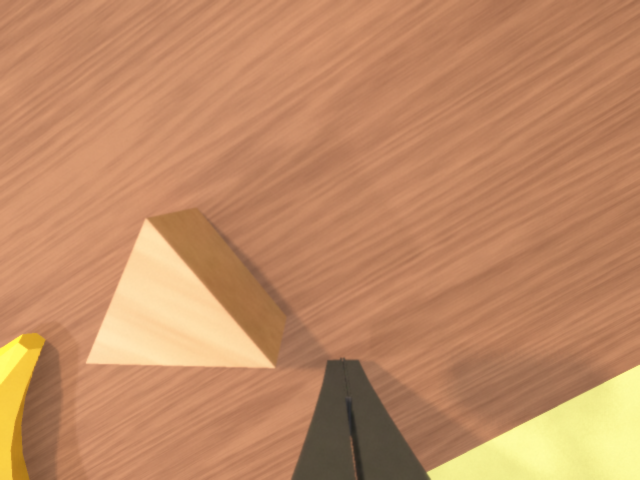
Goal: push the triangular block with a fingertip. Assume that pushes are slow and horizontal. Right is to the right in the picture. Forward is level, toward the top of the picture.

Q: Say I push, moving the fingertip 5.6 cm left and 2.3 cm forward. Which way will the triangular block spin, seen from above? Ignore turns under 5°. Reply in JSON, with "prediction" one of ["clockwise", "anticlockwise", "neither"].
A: {"prediction": "neither"}
